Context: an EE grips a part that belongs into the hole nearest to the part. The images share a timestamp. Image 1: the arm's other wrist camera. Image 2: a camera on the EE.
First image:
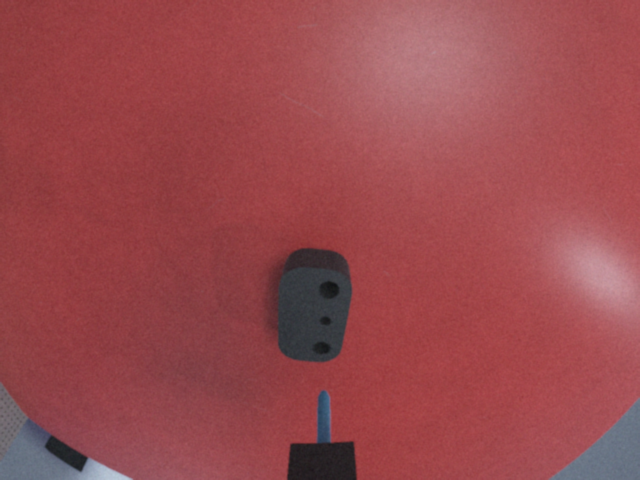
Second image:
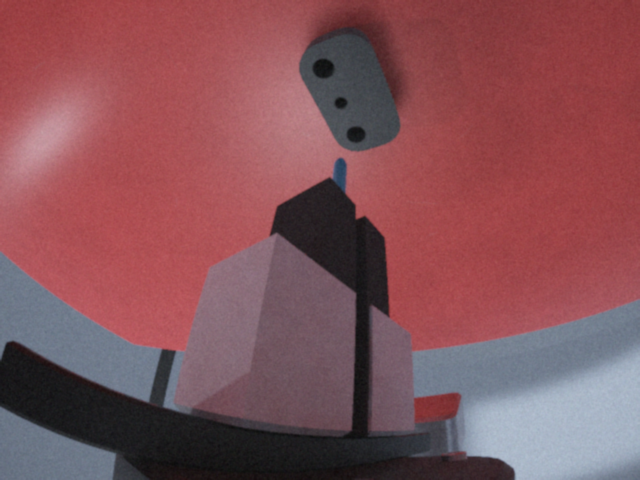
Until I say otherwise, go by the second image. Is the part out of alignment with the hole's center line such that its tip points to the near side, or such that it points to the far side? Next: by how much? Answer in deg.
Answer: 0°
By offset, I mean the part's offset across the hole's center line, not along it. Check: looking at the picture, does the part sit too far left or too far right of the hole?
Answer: Too far right
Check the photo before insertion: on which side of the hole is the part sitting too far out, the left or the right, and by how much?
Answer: The right, 1.1 mm
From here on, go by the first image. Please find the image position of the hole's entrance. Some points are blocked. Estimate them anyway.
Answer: (324, 321)
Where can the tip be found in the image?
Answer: (323, 392)
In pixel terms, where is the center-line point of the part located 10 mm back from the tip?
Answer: (323, 416)
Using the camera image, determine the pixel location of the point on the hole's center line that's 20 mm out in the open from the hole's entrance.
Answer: (324, 352)
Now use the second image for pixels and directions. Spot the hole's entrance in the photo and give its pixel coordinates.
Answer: (340, 103)
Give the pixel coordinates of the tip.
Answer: (340, 160)
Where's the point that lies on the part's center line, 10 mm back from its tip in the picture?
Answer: (339, 180)
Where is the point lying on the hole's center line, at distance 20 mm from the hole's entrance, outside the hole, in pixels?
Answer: (339, 124)
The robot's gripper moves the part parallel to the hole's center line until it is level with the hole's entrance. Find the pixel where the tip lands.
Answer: (343, 106)
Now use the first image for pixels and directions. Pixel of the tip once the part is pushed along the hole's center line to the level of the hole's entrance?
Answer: (324, 318)
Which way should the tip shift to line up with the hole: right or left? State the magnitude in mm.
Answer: right, 0.2 mm
